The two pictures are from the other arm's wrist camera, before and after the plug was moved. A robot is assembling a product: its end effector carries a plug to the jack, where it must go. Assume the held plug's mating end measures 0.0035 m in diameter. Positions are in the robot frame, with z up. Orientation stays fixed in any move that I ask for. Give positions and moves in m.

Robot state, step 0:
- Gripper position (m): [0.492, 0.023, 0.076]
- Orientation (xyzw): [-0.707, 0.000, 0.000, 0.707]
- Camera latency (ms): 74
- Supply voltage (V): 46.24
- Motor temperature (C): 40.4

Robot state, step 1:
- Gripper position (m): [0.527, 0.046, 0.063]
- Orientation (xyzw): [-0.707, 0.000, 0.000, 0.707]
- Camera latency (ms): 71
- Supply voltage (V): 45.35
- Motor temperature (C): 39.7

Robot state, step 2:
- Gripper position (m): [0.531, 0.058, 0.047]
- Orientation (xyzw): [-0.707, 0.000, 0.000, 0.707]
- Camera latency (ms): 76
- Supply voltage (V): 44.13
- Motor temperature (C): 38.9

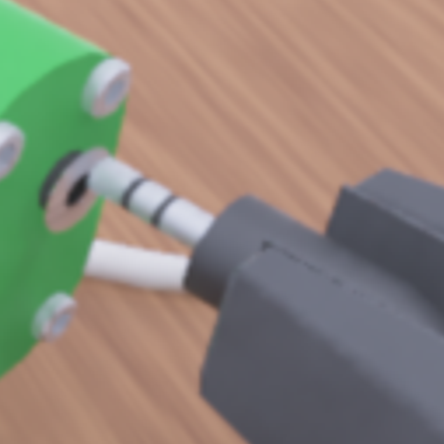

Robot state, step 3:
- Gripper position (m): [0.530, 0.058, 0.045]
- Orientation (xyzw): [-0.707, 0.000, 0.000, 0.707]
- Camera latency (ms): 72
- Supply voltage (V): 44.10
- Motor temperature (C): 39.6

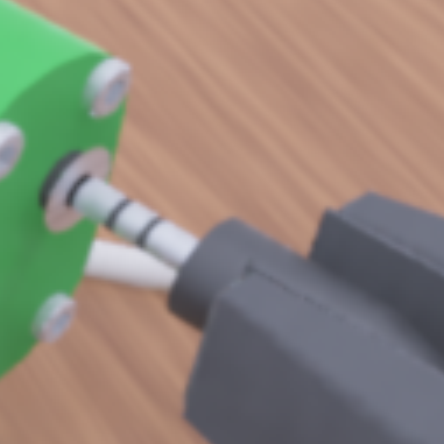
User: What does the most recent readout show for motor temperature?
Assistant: 39.6 C
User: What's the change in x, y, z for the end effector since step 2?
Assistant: [-0.001, 0.000, -0.002]
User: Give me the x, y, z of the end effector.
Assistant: [0.530, 0.058, 0.045]
